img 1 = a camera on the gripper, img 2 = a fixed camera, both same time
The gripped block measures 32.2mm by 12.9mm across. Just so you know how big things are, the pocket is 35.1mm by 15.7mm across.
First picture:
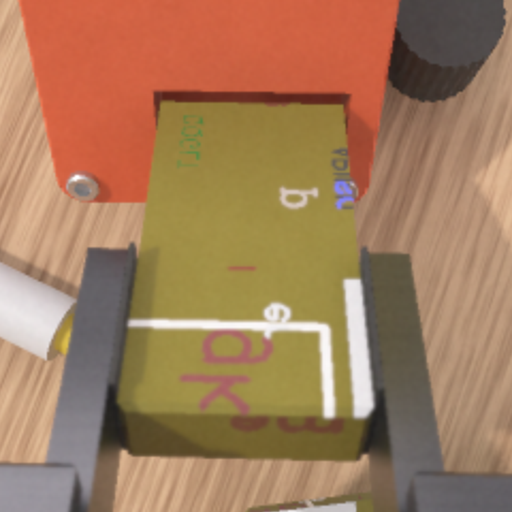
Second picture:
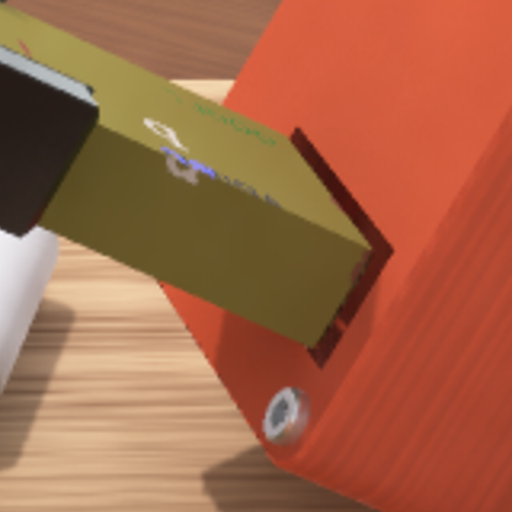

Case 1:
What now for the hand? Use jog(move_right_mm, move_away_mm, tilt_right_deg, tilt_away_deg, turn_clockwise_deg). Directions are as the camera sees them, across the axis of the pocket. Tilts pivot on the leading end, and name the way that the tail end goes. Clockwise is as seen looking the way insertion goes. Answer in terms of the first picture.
jog(0.0, 0.1, 0, 0, 0)
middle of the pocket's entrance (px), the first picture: [251, 128]
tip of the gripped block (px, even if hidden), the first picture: [251, 129]
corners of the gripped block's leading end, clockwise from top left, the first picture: [166, 103], [336, 105], [331, 154], [170, 151]
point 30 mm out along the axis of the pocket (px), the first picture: [249, 244]
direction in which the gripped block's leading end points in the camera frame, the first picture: [0.03, -0.75, 0.66]
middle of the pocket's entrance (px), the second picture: [309, 244]
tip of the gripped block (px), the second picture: [305, 242]
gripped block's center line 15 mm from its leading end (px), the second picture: [195, 191]
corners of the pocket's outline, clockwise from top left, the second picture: [297, 124], [394, 250], [321, 371], [229, 238]
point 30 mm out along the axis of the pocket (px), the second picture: [86, 142]
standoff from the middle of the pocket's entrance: 0.5 mm
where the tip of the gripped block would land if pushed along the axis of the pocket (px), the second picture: [309, 243]
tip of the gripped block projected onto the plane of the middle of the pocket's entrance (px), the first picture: [251, 127]
